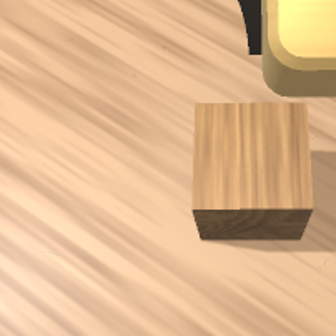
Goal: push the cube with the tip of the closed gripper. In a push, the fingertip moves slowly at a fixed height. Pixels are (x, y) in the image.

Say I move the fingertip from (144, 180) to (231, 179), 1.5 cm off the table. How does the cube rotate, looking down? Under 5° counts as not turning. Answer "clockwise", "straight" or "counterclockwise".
straight
